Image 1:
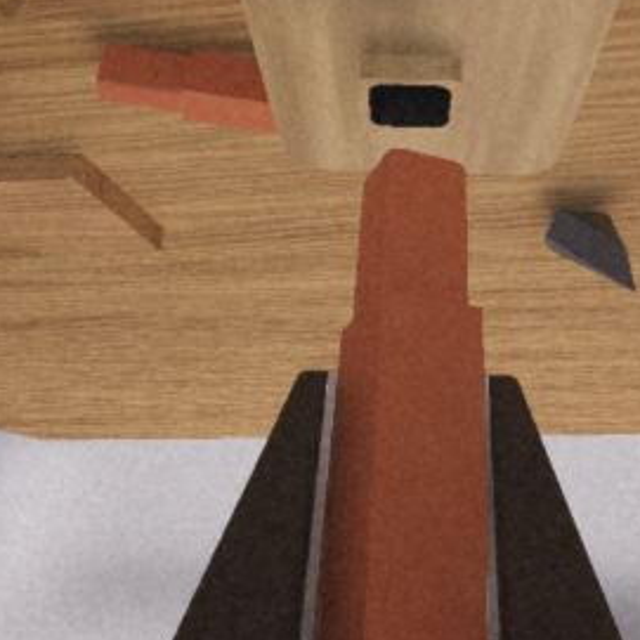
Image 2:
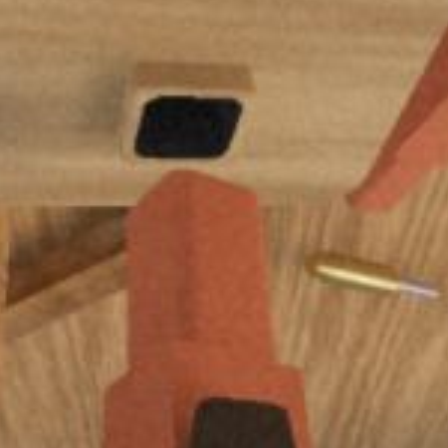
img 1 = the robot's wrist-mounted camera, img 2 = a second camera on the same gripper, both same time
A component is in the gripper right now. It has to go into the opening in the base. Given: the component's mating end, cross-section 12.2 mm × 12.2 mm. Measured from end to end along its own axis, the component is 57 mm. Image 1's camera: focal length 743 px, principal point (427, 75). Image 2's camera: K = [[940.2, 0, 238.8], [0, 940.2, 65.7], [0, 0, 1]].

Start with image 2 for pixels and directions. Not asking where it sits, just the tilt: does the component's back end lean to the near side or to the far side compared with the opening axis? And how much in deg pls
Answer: Near side, 1°
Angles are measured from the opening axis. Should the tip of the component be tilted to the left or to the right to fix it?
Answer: The tip should be tilted to the left.
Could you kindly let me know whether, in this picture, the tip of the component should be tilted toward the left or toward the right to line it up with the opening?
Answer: The tip should be tilted toward the left.
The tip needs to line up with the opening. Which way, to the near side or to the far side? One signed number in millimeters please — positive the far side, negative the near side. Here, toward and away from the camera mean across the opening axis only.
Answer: +1.3
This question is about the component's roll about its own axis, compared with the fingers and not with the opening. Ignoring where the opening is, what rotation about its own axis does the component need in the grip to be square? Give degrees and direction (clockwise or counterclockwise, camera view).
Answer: 22° counterclockwise
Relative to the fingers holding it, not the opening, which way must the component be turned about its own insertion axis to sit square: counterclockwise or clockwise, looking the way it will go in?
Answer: Counterclockwise
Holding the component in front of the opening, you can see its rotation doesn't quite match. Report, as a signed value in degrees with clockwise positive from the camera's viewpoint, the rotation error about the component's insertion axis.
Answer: +22 degrees
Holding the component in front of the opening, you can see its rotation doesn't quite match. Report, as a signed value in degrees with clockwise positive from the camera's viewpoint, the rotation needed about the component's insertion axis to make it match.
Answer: -22 degrees
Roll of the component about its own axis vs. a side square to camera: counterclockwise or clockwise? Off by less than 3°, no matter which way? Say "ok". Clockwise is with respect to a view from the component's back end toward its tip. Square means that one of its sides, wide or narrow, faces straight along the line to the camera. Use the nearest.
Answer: Clockwise
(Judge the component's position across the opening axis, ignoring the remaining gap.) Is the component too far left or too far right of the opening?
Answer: left
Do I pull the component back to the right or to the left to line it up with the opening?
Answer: right
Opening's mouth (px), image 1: (409, 107)
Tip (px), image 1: (414, 174)
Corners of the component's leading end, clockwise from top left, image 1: (391, 145), (469, 164), (435, 201), (362, 184)
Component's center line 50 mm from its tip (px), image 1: (399, 609)
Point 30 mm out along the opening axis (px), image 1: (402, 305)
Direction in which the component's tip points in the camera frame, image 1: [0.02, -0.78, 0.62]
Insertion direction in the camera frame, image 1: [0.02, -0.83, 0.56]
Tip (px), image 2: (192, 205)
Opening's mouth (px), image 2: (187, 129)
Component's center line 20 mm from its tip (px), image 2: (201, 372)
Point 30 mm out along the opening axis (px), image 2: (222, 358)
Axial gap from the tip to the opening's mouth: 11.9 mm
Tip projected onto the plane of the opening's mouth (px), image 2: (180, 123)
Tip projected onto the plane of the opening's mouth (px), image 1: (416, 103)
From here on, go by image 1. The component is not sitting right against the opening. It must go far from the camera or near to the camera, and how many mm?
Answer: Far from the camera, by 1.1 mm.
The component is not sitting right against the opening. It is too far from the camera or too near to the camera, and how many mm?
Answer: Too near to the camera, by 1.1 mm.
